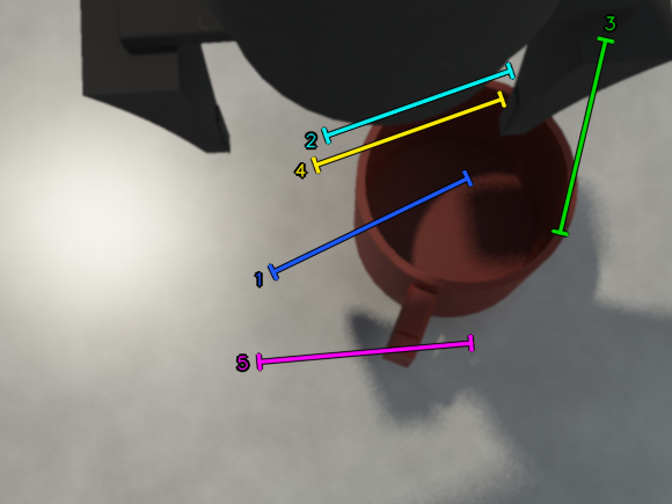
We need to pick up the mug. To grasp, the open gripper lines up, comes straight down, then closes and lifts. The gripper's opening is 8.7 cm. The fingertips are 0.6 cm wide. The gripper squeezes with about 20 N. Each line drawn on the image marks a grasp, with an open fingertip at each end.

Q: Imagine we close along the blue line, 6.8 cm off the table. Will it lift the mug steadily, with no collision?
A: Yes.
